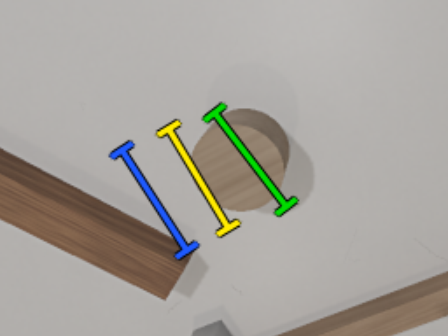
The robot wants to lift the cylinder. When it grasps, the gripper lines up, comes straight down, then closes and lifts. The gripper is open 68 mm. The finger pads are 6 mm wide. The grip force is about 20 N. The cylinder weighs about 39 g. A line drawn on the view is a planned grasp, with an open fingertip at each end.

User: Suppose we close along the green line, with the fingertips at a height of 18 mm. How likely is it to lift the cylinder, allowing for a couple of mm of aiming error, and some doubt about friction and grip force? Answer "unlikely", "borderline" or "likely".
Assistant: likely
